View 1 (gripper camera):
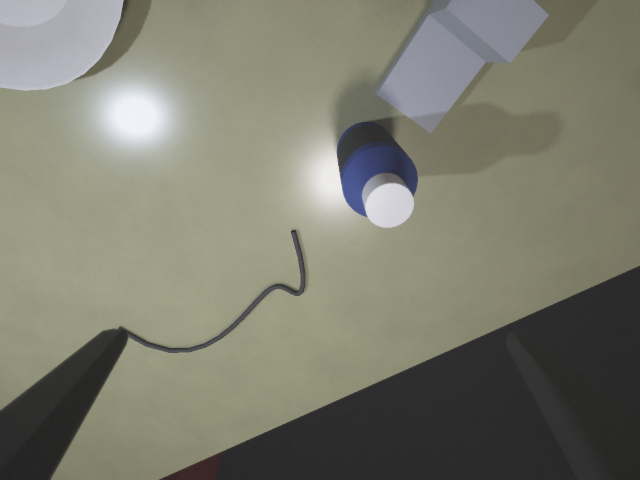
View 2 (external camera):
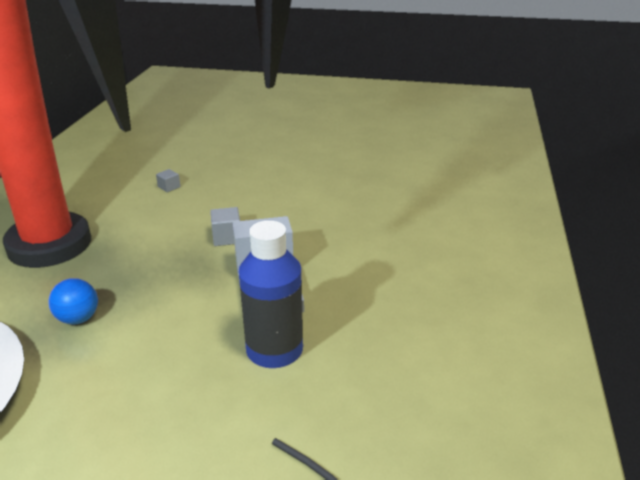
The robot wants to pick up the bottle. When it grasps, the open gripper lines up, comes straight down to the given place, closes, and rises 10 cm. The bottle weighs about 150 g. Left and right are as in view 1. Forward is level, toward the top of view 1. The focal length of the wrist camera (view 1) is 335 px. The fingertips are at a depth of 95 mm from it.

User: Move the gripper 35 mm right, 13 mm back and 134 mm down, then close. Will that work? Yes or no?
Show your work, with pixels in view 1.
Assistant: Open fingertips: (289, 198) and (455, 200)
Their height above the table: 101 mm
Way in: clear.
The fingers overlap it by 24 mm from their tips.
Width at the pads: 30 mm
Once gripped, the pads press on it about 20° from head-on.
Weight: about 150 g
Center of mass: (372, 168), 5 mm horizontally from the middle of where it's gripped
The pads can hold that.
Answer: Yes

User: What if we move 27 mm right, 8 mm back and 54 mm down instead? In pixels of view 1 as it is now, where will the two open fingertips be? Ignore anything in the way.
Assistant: (256, 255) and (503, 258)

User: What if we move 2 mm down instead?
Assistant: (129, 329) and (504, 332)

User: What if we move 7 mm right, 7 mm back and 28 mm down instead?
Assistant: (189, 291) and (482, 294)
